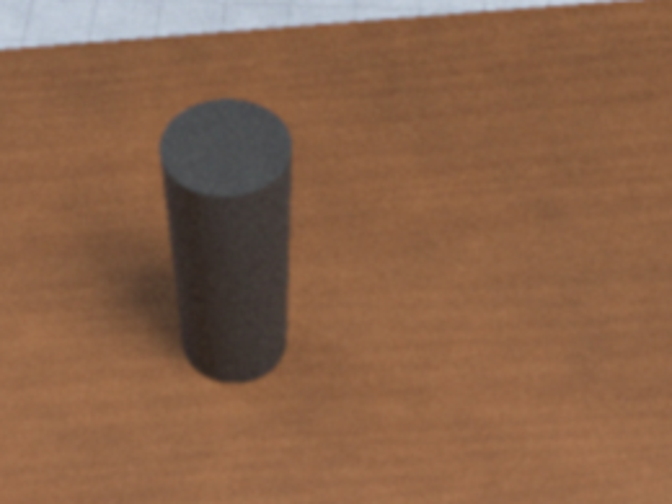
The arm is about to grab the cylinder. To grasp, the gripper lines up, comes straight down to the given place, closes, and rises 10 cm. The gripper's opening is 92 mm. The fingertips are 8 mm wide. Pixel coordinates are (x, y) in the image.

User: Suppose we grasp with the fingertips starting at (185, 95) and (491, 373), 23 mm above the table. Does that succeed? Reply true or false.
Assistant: false
